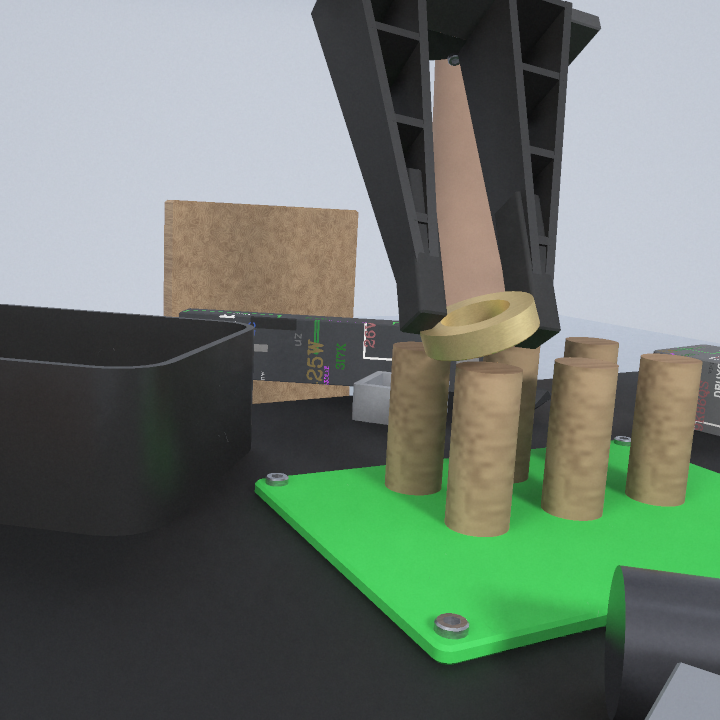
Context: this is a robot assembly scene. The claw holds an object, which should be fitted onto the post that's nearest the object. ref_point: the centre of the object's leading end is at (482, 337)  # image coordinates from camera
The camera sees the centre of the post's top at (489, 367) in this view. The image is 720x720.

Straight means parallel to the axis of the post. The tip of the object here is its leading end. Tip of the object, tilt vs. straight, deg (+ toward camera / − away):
-11°
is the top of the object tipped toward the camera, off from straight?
yes
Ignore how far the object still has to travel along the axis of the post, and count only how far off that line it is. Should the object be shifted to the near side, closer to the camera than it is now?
Yes
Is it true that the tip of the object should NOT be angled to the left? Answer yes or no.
no
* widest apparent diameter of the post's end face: 67 px
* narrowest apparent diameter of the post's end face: 12 px
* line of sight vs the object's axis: 72 degrees
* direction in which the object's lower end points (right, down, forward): [0.30, 0.91, 0.29]
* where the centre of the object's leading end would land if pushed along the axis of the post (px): (479, 364)
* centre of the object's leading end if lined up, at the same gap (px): (491, 339)
